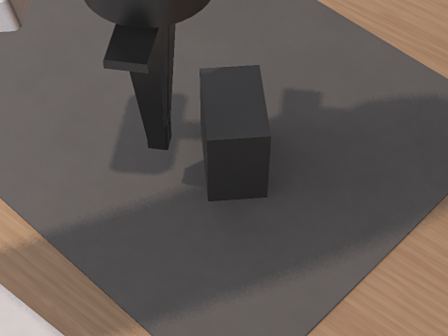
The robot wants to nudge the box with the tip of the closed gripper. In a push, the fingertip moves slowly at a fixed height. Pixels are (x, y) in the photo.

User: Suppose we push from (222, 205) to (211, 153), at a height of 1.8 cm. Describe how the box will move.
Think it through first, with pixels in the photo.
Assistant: In the photo, it goes mostly up.
The center of mass is at (233, 133). Projected to the push's height, it's at (233, 145).
The push's line passes left of the center of mass.
Pushing up, left of the center of mass, turns it clockwise.
Answer: It slides, and turns clockwise by about 30° (seen from above).
